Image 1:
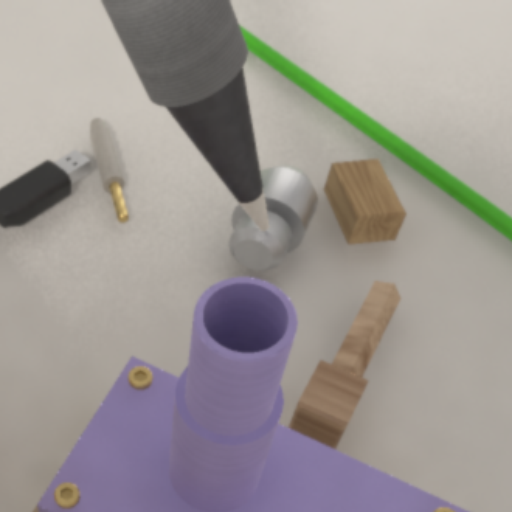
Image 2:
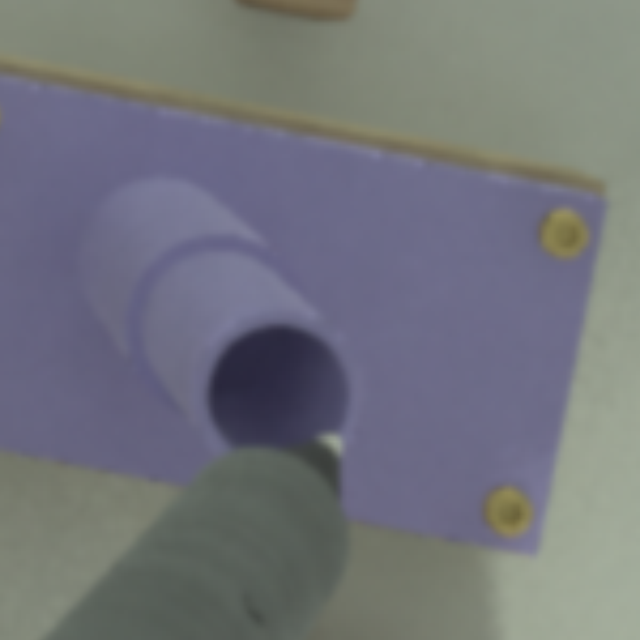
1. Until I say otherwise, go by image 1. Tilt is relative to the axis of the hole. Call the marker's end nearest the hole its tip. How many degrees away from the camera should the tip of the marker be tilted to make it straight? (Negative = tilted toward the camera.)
3°

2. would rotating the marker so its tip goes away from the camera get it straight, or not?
yes

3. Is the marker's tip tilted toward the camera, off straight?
Yes.

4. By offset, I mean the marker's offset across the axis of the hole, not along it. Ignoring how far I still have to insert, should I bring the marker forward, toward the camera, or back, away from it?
I should bring it forward.

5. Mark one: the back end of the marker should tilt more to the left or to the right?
right

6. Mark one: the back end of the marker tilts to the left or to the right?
left
